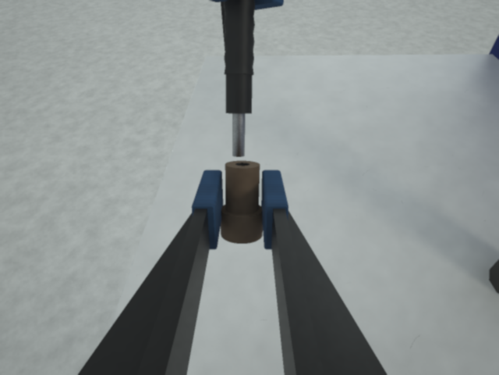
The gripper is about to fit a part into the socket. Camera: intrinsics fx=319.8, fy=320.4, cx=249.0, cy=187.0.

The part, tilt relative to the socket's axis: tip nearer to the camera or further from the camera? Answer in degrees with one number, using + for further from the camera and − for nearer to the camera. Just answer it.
-2

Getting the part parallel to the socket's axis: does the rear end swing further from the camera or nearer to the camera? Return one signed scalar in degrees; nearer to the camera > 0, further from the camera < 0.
2

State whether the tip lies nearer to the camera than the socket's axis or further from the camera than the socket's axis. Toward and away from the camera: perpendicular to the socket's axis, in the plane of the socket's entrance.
further

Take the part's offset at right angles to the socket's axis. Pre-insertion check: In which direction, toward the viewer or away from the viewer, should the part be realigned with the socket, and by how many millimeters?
Toward the viewer, 6.3 mm

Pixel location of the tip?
(238, 155)

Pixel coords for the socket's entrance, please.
(242, 164)

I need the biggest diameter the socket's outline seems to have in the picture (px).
14 px

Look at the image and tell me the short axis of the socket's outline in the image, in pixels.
3 px

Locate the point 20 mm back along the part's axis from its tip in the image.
(238, 92)

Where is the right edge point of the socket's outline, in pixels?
(249, 164)

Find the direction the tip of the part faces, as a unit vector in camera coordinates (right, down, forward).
[-0.02, 0.97, 0.26]

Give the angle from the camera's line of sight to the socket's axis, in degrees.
77°

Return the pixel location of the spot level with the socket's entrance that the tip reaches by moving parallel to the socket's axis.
(238, 159)
